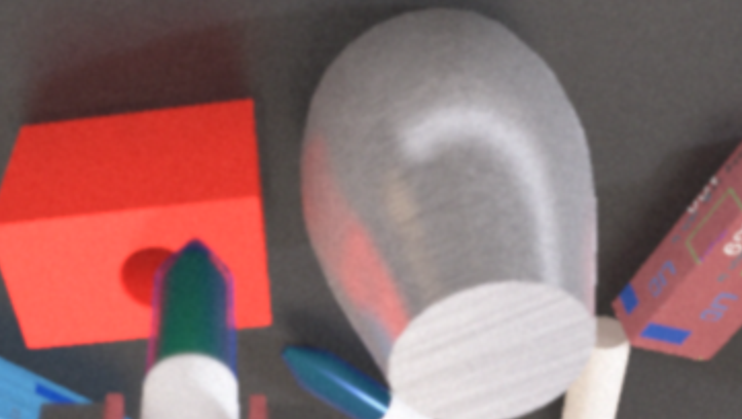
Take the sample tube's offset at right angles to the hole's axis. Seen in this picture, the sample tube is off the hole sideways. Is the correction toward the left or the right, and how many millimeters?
Toward the left, 6.2 mm
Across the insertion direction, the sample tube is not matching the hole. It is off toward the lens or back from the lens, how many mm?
Toward the lens, 18.9 mm.
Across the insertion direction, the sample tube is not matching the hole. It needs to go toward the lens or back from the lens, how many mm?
Back from the lens, 18.9 mm.
